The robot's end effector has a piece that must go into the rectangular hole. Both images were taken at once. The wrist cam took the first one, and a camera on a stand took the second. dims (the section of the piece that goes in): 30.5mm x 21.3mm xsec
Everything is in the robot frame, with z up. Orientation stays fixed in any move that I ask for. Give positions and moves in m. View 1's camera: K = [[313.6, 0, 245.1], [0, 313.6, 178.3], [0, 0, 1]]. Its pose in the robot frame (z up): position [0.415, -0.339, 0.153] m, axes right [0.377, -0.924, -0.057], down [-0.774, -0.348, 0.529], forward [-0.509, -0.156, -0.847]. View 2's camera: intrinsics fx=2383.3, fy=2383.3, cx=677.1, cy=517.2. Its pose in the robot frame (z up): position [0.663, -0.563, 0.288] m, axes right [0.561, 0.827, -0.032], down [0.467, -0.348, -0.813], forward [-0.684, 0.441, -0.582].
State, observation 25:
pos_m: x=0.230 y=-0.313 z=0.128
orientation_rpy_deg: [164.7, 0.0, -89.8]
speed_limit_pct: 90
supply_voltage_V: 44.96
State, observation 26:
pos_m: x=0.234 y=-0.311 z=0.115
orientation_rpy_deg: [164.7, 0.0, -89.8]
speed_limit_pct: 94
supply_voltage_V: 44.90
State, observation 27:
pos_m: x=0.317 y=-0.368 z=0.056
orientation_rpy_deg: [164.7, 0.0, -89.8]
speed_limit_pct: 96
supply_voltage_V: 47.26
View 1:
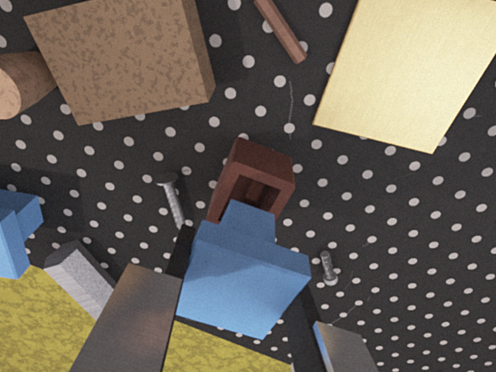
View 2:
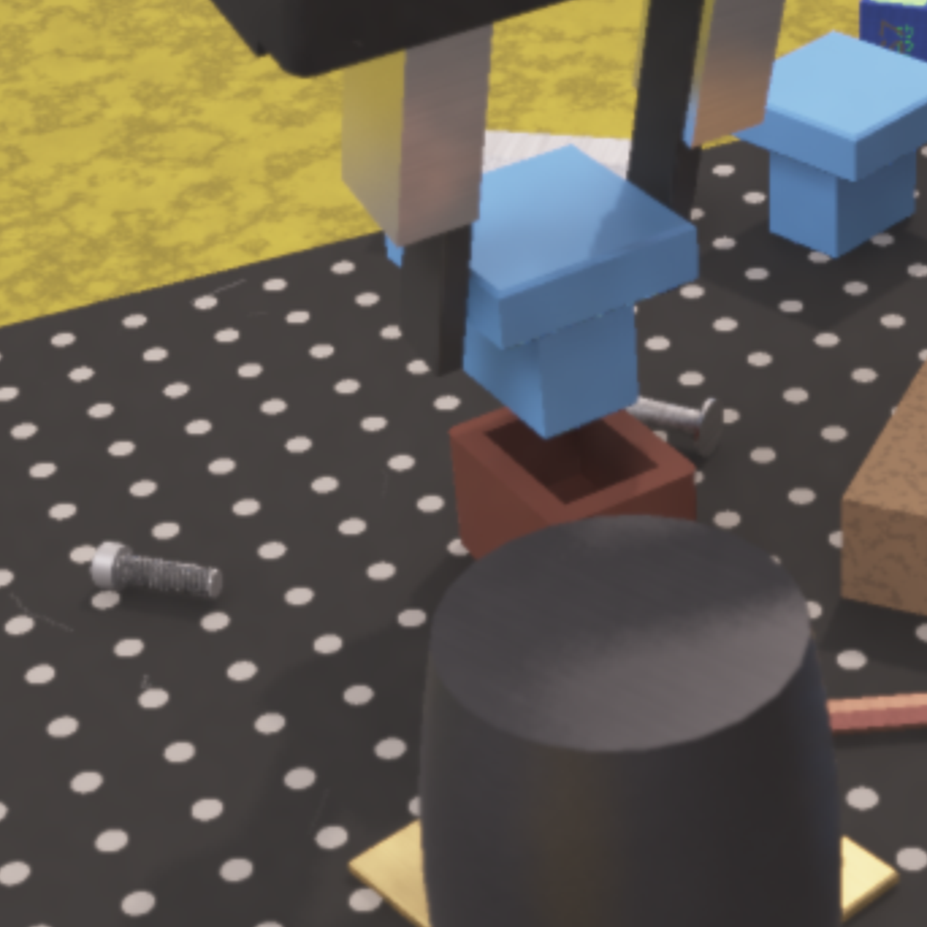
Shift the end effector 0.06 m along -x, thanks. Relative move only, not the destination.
x=-0.060 y=0.000 z=0.000
